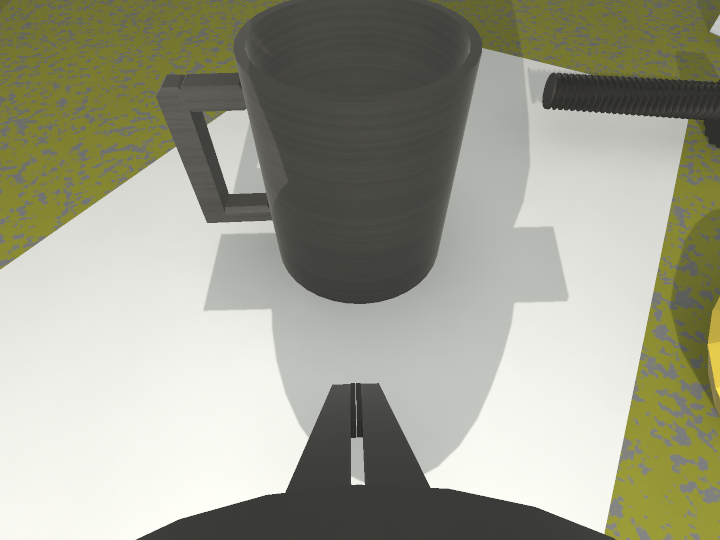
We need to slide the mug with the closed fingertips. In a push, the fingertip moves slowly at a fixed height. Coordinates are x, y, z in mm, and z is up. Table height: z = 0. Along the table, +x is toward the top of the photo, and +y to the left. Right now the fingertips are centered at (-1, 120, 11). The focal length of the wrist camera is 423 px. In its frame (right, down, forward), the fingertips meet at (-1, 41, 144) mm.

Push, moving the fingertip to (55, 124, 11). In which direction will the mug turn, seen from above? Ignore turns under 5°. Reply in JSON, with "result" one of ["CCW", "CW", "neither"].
{"result": "neither"}

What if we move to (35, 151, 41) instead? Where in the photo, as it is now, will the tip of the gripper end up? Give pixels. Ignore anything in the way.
(263, 255)

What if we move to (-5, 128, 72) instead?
(320, 301)
